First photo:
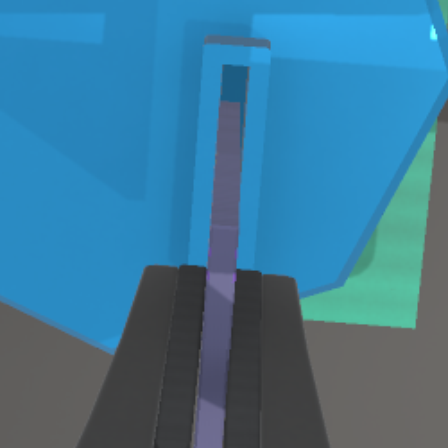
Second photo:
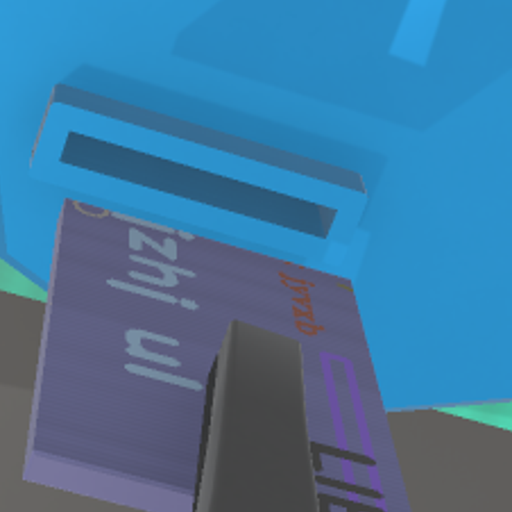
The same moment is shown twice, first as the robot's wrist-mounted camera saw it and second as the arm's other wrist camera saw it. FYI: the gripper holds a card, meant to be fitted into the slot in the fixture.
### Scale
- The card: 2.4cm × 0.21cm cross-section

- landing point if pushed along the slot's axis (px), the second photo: (200, 181)
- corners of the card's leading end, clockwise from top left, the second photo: (65, 196), (350, 278), (341, 300), (57, 219)
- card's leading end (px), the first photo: (221, 214)
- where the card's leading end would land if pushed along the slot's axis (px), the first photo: (224, 172)
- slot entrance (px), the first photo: (227, 172)
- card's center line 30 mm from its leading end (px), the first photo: (213, 367)
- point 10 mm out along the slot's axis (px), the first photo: (225, 205)
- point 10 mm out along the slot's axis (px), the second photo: (204, 240)
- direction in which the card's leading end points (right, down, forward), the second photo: [-0.06, -0.30, 0.95]
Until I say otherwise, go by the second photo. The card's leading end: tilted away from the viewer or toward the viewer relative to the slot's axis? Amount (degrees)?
0°
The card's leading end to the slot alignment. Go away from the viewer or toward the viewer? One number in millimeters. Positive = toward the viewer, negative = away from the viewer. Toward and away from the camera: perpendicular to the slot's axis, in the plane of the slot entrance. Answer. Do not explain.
0
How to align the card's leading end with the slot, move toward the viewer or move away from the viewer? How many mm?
0 mm
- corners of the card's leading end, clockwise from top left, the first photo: (219, 100), (240, 102), (222, 325), (202, 323)
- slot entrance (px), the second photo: (200, 185)
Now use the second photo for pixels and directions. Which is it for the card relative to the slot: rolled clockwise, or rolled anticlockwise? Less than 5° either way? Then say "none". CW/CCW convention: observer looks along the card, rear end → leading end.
none
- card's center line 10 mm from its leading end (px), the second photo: (210, 316)
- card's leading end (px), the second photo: (206, 249)
